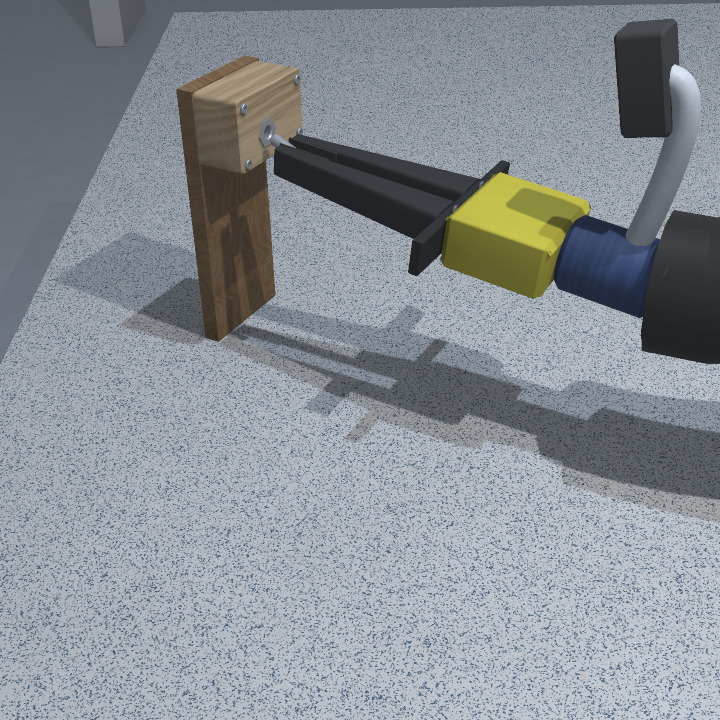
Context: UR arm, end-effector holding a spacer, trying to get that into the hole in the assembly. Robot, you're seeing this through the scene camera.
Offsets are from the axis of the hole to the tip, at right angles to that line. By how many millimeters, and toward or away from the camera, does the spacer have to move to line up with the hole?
1.8 mm away from the camera.

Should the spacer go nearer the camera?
No

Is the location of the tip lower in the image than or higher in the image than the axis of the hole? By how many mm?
lower, 3.2 mm

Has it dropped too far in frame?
Yes

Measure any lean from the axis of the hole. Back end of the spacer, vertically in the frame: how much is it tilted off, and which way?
21°, down

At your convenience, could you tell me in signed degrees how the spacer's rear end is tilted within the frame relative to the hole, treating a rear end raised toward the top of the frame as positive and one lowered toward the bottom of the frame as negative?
-21°

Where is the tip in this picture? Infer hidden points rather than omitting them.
[274, 139]

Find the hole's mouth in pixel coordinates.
[268, 132]

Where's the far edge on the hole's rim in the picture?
[271, 133]

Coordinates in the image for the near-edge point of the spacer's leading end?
[271, 138]

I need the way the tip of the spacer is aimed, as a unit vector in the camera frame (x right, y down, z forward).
[-0.72, -0.59, 0.37]

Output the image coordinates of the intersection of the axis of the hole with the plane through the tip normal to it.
[277, 134]

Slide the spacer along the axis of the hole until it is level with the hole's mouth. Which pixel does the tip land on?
[265, 137]
